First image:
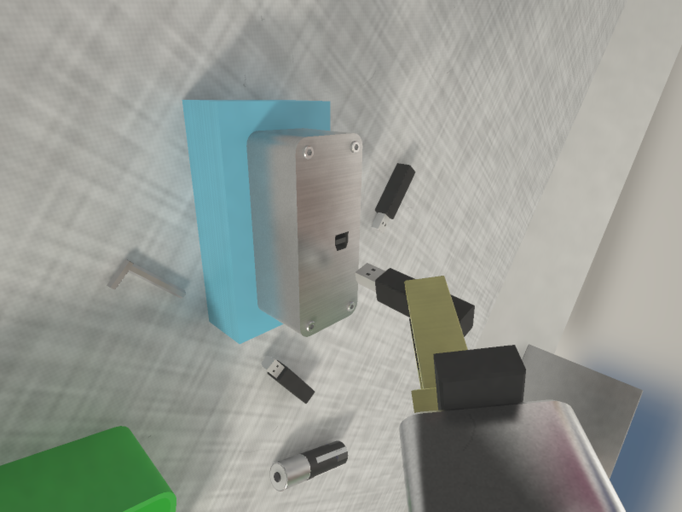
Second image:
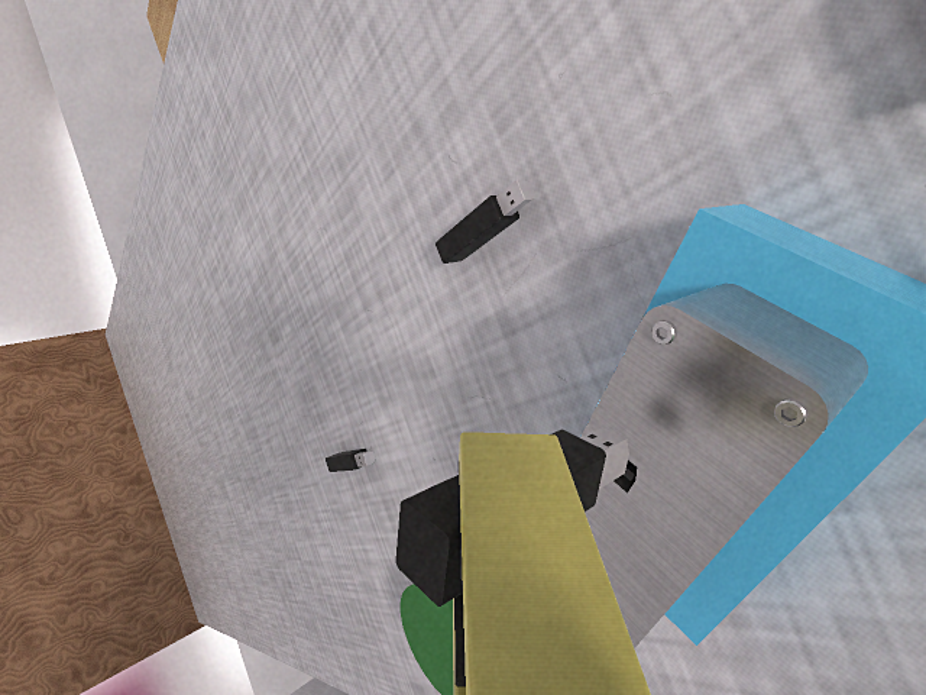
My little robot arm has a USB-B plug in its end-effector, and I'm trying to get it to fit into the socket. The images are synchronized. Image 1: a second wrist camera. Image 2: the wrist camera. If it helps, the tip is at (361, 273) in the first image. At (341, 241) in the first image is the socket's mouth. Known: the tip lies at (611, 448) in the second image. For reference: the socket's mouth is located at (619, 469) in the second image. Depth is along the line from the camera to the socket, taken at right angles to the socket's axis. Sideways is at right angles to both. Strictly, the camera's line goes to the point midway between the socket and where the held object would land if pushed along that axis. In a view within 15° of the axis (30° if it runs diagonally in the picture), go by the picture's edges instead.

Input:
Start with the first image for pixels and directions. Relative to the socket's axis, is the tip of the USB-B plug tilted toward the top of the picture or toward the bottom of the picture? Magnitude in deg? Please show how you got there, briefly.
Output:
Tip at (361, 273)
50 mm back along its center line: (465, 323)
If it were straight, that would be at (466, 315)
The difference has a component of 8.0 px toward the bottom of the picture
At about 2.78 px/mm, that's 8.0 / 2.78 = 2.9 mm
Its tail end leans asin(2.9 / 50) = 3° that way, so its tip points toward the top of the picture
Answer: Up, 3°
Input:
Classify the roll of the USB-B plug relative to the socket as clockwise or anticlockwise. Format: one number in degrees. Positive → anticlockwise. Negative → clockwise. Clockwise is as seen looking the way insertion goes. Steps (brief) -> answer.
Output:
Across its tip, its midline runs from (355, 278) to (367, 269)
Matched to the socket, that would run from (355, 276) to (367, 271)
So it's rolled about 17° anticlockwise
Answer: 17
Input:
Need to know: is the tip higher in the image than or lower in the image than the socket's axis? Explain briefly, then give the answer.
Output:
Tip at (361, 273), socket at (341, 241)
Gap along the axis ≈ 11.6 mm
Pushed straight in, it lands at (342, 266)
Its miss has a component of 22.9 px toward the bottom of the picture
Scale that way ≈ 2.23 px/mm
Offset = 22.9 / 2.23 = 10.3 mm
Answer: Lower
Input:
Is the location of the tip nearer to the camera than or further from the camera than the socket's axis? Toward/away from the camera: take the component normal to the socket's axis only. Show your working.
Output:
The first image: tip at (361, 273), socket at (341, 241)
The second image: tip at (611, 448), socket at (619, 469)
Let g be the gap along the axis, d the offset away from the first image's camera, and s the offset downward in the first image
s ≈ 10.3 mm
In the first image it looks 12.7 mm out along the axis: 0.76 g + 0.65 d - 0.02 s = 12.7
In the second image it looks -4.2 mm across the axis (down is positive): -0.98 d + 0.2 s = -4.2
Solving: g = 11.5 mm, d = 6.4 mm
Answer: Further
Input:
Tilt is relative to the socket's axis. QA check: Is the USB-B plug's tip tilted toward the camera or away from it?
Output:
The tip is tilted 3° toward the camera.
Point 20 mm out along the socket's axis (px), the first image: (376, 253)
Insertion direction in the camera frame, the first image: [-0.71, -0.27, 0.65]
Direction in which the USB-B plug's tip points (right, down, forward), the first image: [-0.72, -0.33, 0.61]
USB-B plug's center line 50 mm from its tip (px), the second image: (423, 551)
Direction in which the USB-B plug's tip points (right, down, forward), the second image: [0.71, -0.15, 0.68]
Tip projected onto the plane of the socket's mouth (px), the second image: (639, 430)
